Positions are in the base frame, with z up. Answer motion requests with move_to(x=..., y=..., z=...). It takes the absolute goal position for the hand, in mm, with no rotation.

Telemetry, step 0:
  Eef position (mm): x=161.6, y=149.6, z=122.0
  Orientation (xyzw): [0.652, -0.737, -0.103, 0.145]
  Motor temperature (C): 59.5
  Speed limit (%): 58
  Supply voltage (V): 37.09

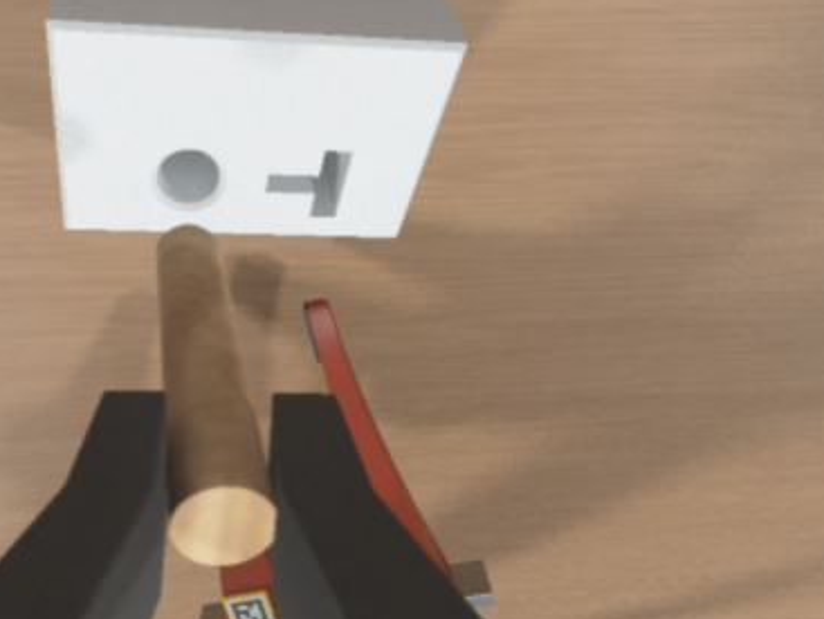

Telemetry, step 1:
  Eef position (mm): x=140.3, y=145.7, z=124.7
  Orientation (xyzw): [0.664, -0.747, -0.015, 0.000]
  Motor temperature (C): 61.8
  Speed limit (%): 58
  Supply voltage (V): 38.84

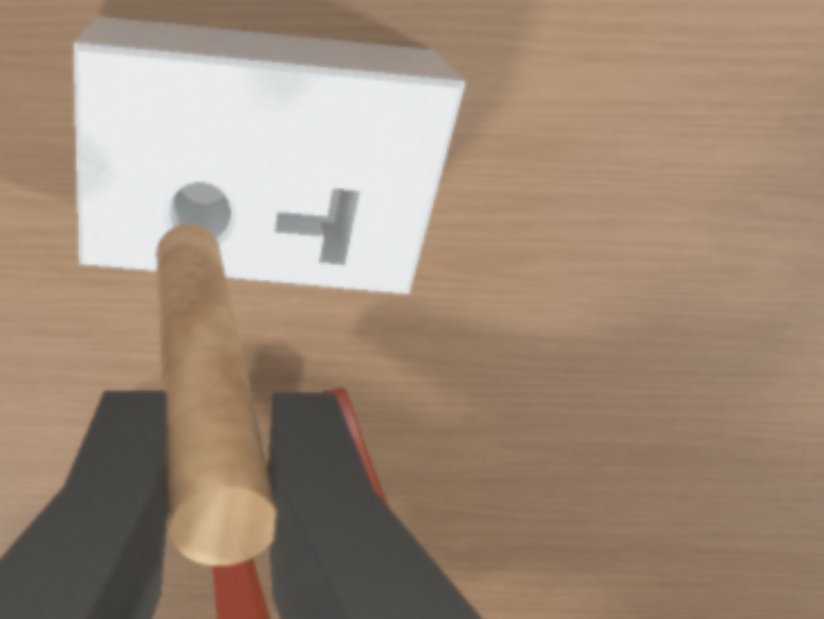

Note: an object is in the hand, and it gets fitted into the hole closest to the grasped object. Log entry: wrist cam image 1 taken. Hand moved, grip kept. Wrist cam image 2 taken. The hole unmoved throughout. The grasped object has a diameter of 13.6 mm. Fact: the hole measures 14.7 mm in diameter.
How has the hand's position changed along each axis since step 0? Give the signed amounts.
x=-21.3, y=-3.9, z=2.7
